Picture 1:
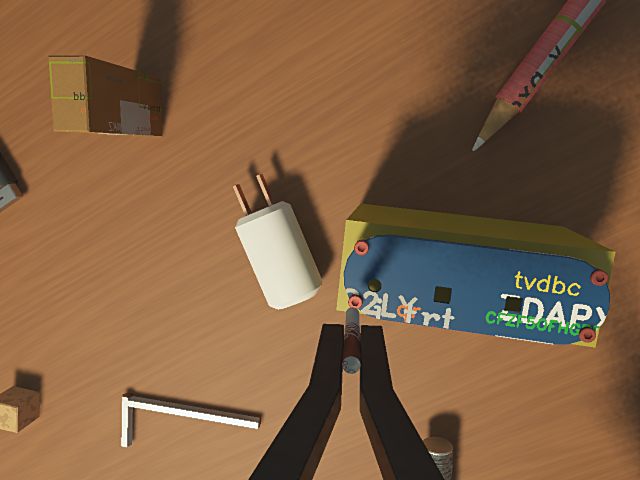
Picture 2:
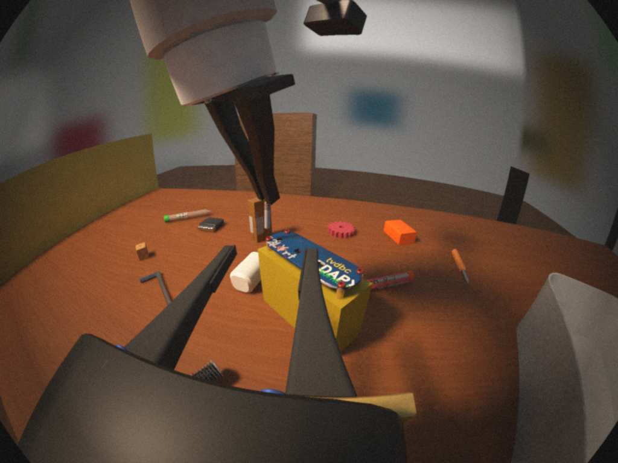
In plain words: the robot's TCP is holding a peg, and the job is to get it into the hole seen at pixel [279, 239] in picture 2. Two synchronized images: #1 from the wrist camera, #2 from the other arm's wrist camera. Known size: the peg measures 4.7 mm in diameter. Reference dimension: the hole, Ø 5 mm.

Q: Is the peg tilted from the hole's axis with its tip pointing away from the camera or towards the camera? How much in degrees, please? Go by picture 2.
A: Away, 4°

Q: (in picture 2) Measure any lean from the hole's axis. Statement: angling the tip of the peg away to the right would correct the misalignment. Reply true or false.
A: true

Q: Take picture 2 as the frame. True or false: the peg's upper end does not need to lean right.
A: true
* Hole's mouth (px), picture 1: (374, 285)
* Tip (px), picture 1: (352, 313)
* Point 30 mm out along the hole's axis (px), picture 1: (368, 311)
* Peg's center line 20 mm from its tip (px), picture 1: (352, 334)
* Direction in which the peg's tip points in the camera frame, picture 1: [0.07, -0.17, 0.98]
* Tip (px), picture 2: (267, 227)
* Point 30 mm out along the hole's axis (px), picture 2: (278, 206)
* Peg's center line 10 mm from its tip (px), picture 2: (267, 216)
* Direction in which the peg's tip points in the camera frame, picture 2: [-0.10, 0.86, 0.50]
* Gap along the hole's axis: 11.9 mm
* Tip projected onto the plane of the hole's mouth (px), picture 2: (268, 239)
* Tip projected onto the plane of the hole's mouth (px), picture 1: (355, 303)

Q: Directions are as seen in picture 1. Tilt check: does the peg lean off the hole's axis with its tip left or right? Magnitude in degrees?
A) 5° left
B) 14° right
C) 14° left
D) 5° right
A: A
